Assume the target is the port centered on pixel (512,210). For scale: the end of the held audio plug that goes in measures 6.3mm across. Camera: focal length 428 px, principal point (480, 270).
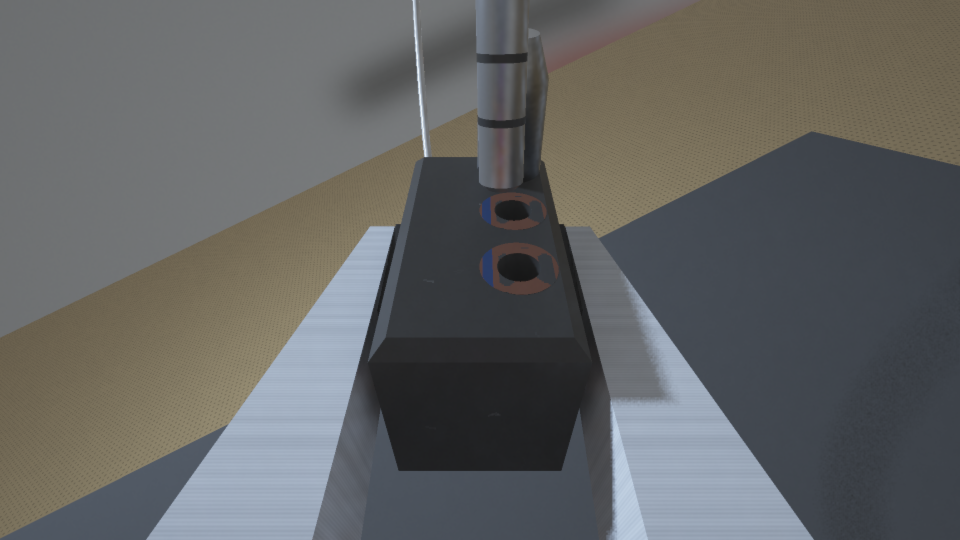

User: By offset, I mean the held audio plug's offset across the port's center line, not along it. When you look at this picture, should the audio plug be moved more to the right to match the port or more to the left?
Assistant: right
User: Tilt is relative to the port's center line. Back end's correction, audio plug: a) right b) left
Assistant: a
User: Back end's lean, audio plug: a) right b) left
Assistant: b
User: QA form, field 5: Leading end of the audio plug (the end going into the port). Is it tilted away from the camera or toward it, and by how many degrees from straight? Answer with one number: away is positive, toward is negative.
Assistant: -10°
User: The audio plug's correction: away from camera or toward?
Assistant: Away from the camera.
